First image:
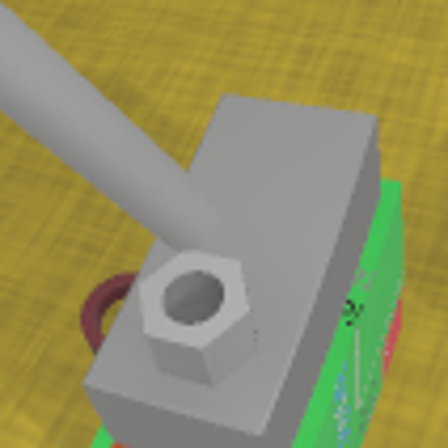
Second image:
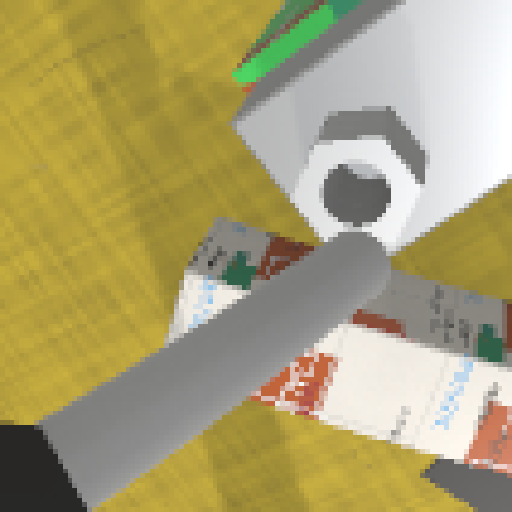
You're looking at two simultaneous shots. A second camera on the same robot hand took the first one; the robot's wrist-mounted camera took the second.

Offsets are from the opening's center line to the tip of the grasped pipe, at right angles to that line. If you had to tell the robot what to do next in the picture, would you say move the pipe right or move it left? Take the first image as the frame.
I'd say move it left.
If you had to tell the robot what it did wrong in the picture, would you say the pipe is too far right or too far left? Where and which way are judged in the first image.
I'd say it's too far right.
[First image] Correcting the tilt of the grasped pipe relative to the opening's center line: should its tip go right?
No
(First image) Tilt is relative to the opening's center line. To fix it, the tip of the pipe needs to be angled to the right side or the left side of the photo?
It needs to be angled to the left side.
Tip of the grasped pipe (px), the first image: (190, 221)
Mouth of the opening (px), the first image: (193, 297)
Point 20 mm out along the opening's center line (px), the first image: (169, 220)
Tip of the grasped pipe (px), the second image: (357, 263)
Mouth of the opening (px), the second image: (356, 194)
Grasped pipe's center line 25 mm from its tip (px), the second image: (249, 342)
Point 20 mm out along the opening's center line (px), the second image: (336, 257)
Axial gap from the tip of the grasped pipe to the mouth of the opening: 18.8 mm
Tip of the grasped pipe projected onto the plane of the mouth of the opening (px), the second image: (374, 203)
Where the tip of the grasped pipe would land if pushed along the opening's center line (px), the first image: (211, 294)
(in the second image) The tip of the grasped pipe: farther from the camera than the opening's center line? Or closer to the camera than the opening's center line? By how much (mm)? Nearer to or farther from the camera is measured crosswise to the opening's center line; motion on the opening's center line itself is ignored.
0.7 mm farther
